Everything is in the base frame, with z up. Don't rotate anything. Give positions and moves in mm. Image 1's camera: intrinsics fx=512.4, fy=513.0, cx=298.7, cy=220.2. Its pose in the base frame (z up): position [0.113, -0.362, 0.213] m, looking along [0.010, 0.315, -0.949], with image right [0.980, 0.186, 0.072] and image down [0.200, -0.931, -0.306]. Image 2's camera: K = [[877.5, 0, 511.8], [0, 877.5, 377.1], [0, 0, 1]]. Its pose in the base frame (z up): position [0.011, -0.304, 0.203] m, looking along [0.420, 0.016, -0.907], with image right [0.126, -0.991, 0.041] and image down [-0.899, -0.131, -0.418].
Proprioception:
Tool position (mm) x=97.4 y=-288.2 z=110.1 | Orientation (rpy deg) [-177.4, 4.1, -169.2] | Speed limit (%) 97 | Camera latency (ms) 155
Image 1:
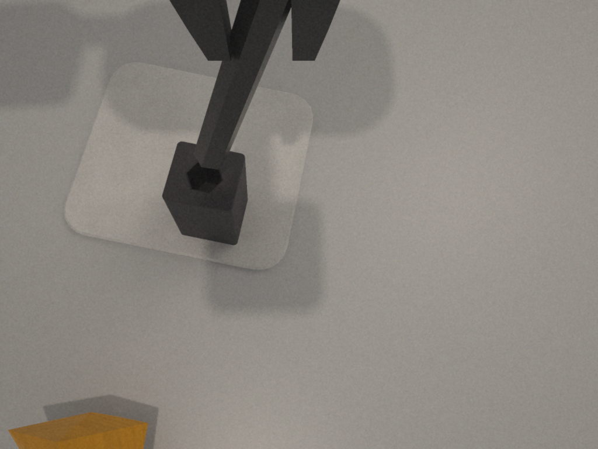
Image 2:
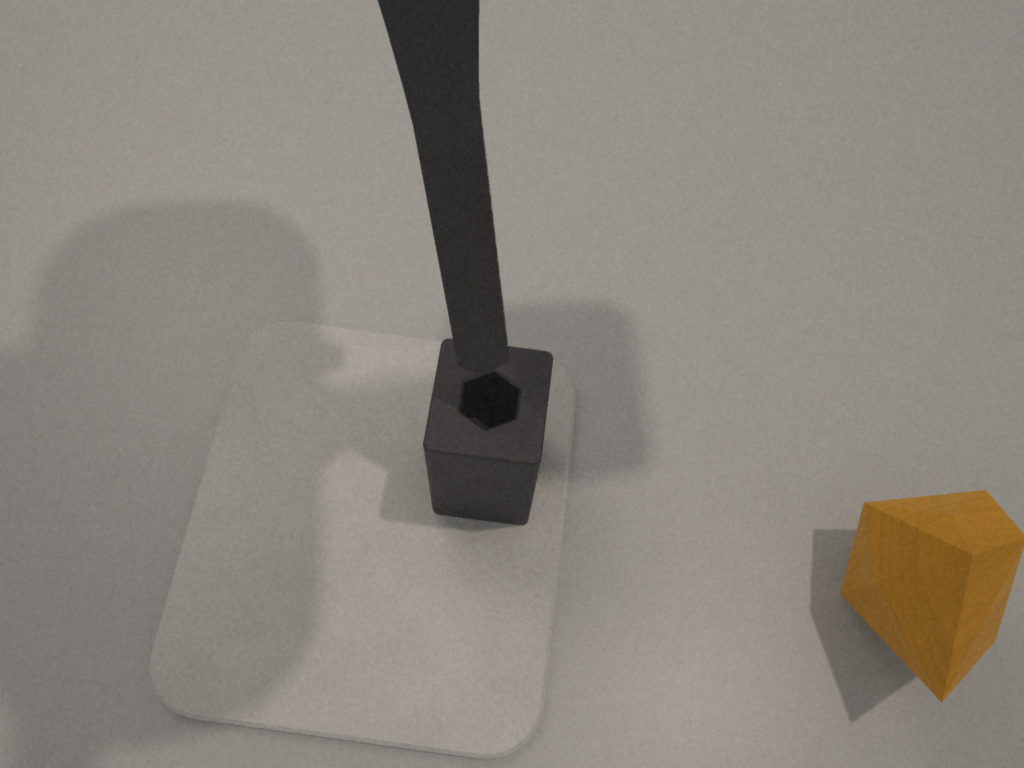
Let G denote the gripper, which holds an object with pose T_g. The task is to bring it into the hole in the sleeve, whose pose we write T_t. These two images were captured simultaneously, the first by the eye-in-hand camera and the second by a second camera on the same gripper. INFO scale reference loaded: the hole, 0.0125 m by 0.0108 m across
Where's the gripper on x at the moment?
97.4 mm

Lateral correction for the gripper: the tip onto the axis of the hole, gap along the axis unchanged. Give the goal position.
x=94.5 y=-290.0 z=110.1
